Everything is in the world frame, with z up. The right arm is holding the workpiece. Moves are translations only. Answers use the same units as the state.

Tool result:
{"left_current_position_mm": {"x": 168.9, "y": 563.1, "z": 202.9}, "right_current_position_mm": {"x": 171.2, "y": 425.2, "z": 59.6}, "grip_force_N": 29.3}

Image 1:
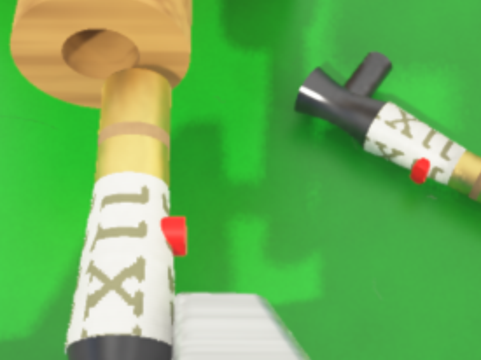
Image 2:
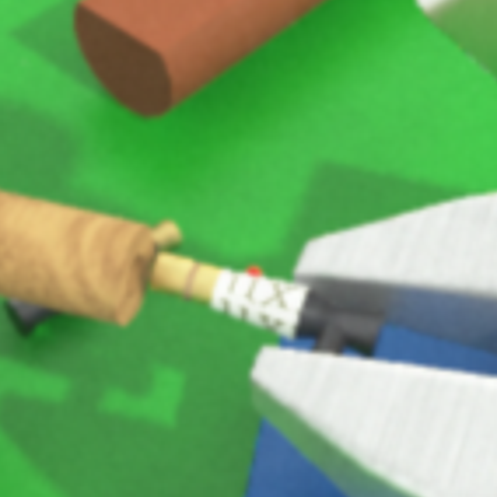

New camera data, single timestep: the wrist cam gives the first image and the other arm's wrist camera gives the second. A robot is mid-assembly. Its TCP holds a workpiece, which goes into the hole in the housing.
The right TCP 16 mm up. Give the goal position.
{"x": 171.2, "y": 425.2, "z": 75.6}
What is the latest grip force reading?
29.3 N
